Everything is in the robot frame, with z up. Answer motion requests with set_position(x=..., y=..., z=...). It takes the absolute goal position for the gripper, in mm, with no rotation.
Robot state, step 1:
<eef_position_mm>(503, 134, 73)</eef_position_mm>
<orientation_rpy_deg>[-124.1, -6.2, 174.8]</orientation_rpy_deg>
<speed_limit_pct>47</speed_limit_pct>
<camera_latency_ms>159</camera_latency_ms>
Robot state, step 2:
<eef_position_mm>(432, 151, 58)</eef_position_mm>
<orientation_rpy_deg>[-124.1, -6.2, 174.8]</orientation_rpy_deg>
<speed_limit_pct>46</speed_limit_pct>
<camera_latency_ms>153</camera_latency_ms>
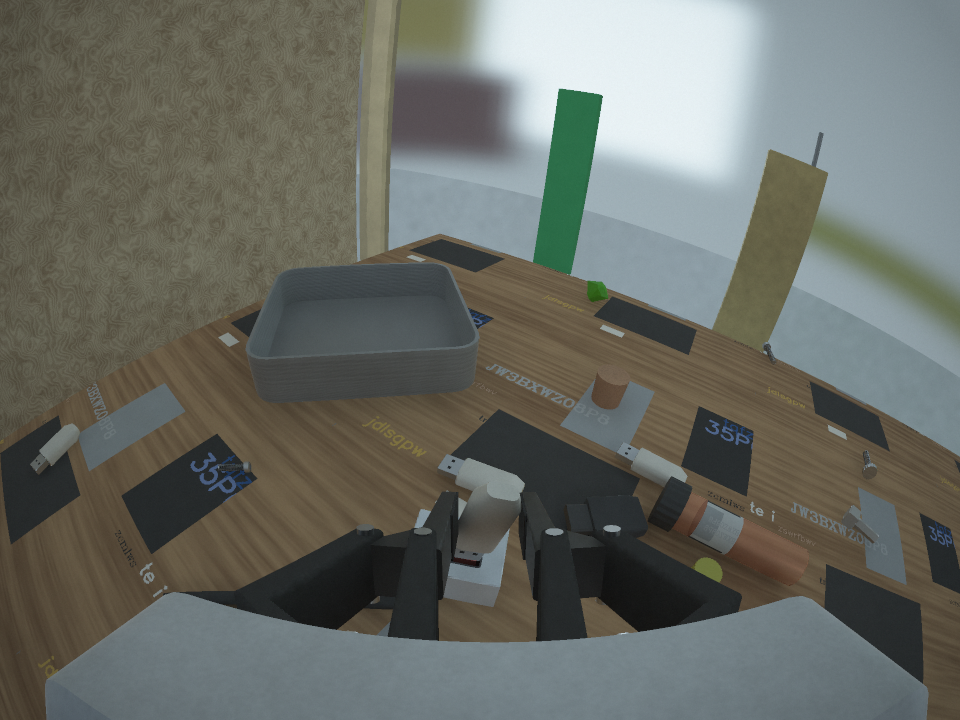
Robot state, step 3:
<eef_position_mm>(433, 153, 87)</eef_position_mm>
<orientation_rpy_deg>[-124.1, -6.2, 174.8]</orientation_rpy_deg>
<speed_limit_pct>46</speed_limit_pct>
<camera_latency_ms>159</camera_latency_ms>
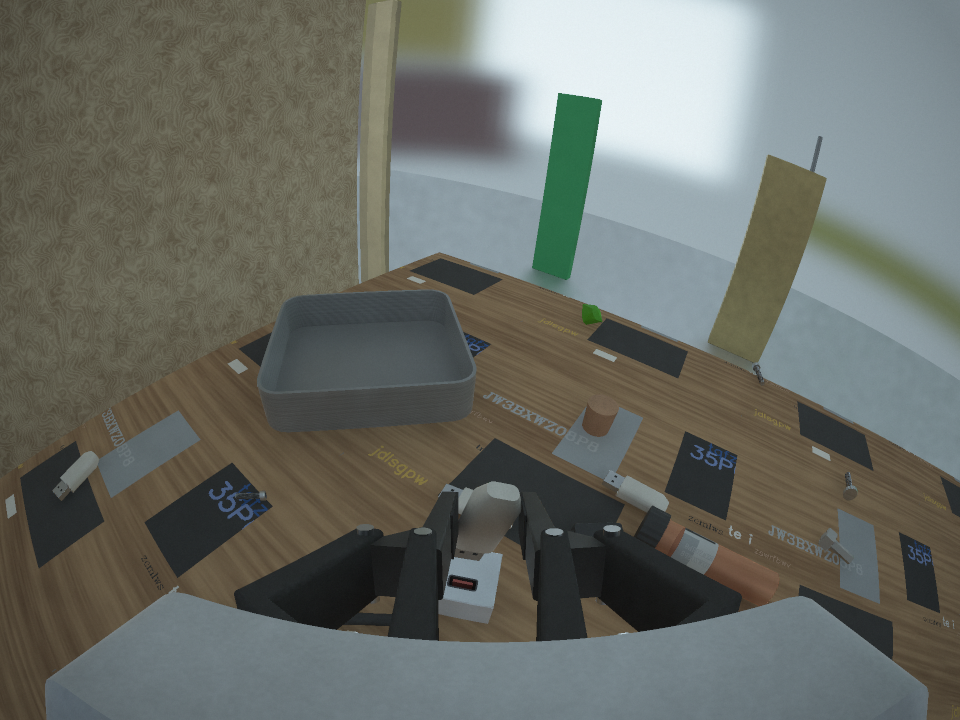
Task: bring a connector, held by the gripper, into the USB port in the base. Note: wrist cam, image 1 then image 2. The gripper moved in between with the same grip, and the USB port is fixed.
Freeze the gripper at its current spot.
set_position(x=433, y=153, z=87)
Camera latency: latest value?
159 ms
